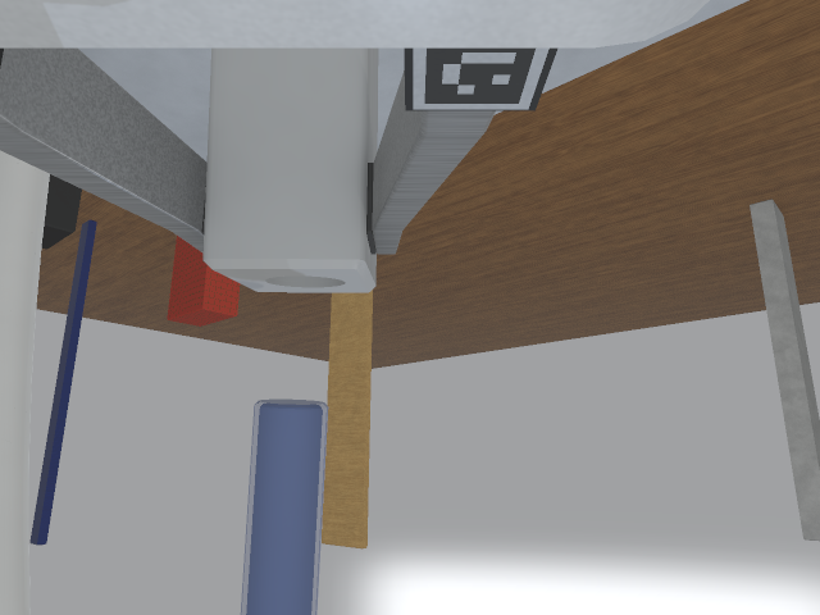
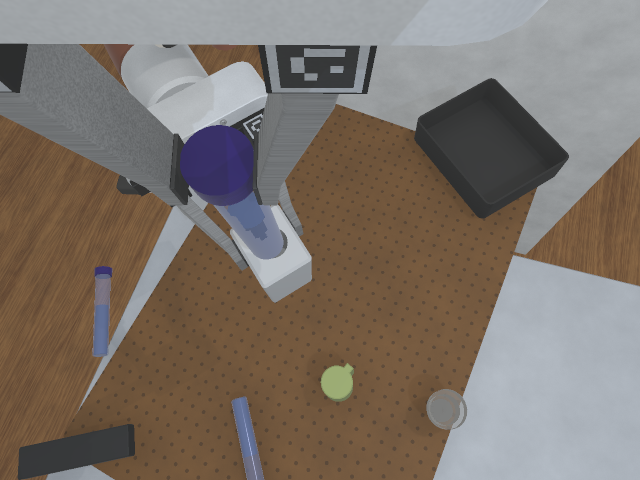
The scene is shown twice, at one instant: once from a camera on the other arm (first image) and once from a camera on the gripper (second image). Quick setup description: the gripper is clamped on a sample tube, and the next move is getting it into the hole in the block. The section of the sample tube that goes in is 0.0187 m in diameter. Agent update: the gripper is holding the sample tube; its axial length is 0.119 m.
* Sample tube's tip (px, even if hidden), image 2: [266, 243]
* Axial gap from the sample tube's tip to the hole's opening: 30.0 mm
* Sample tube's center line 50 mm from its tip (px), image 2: [252, 219]
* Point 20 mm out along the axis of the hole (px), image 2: [268, 234]
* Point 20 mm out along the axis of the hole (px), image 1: [303, 362]
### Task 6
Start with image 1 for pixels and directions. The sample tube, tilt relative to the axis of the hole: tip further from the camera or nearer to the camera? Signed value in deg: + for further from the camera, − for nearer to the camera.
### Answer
-1
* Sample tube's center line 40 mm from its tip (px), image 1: [282, 563]
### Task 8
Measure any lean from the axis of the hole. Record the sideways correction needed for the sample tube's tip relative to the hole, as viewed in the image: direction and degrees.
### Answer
Left, 2°
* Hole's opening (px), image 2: [271, 242]
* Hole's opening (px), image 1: [305, 282]
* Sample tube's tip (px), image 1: [291, 401]
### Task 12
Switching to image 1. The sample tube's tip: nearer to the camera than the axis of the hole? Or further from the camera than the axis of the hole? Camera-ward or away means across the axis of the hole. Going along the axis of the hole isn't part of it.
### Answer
Further
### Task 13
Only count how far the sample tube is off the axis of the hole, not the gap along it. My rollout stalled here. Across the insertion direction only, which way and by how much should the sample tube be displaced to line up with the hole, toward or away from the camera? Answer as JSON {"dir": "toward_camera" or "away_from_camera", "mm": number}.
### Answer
{"dir": "toward_camera", "mm": 7.2}
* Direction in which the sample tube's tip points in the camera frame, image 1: [0.04, -1.00, 0.09]
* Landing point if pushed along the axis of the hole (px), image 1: [294, 285]
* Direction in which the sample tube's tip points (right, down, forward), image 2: [0.01, 0.21, 0.98]
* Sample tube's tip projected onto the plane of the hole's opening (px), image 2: [271, 254]
